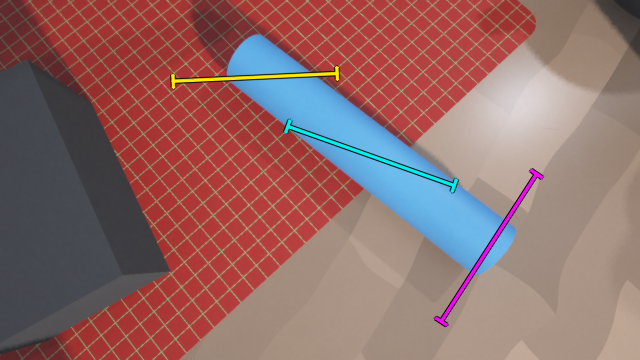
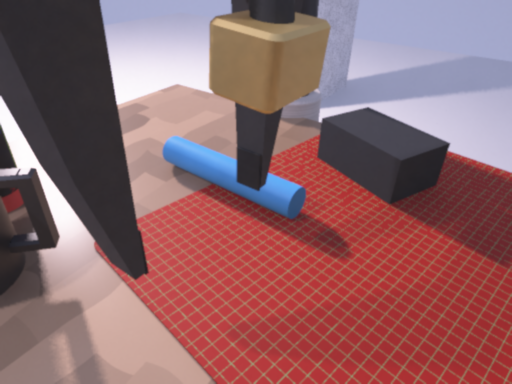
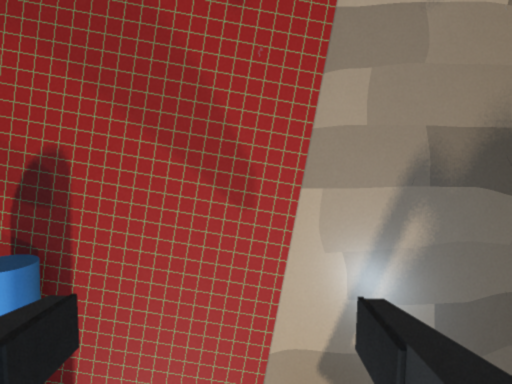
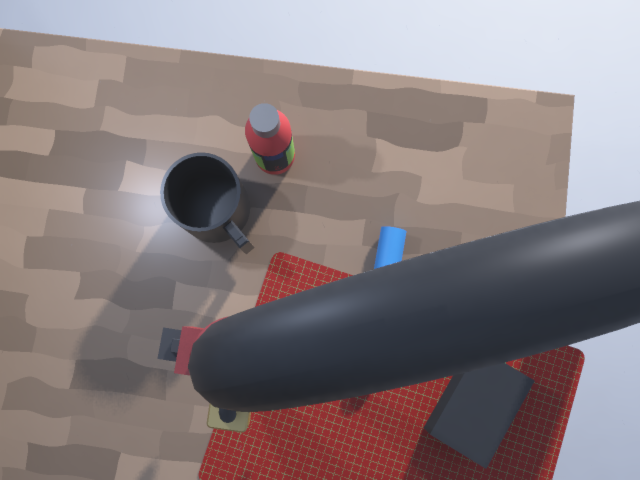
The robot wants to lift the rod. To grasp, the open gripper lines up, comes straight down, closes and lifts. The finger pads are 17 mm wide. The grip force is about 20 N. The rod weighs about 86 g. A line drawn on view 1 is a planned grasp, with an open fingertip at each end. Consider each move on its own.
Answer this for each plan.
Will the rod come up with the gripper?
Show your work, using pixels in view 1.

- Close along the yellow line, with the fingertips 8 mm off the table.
Open fingertips: (173, 81) and (337, 73)
Way in: clear.
The fingers overlap it by 20 mm from their tips.
They meet a corner or a slope.
That's too steep for friction to hold.
Answer: No

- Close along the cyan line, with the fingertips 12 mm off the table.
Open fingertips: (287, 126) and (454, 185)
Way in: a finger hits the rod at (290, 98).
Answer: No
